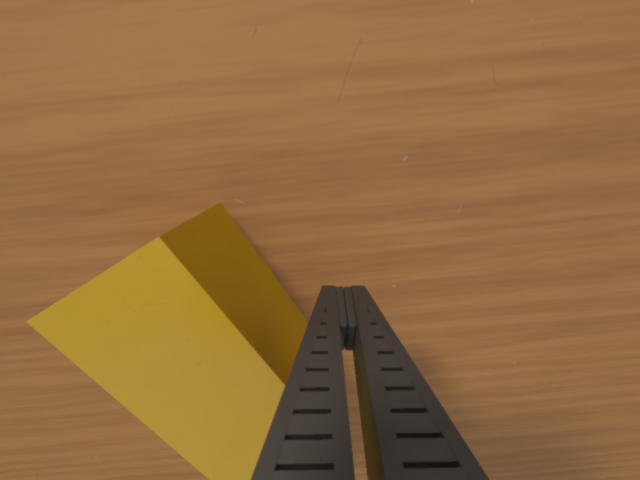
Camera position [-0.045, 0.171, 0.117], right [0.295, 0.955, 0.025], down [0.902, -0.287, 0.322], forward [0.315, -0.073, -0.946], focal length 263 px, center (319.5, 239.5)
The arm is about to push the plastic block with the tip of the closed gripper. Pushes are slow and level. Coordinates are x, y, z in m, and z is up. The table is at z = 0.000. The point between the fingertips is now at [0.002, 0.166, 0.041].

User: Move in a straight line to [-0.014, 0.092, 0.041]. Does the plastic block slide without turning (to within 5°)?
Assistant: No

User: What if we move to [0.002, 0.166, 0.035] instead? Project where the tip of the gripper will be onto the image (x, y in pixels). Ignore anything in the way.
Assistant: [339, 288]

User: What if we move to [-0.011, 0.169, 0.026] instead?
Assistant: [335, 245]

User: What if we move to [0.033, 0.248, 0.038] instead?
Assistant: [585, 304]
